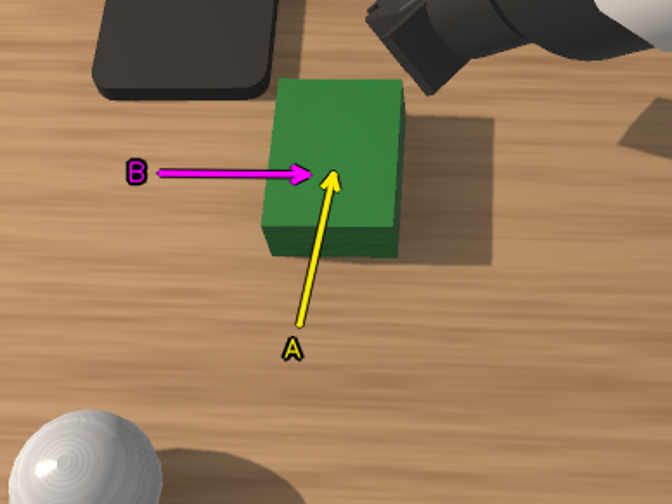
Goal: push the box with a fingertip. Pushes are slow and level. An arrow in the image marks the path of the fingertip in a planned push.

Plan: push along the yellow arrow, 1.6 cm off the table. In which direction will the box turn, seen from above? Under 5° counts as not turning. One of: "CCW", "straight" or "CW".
straight
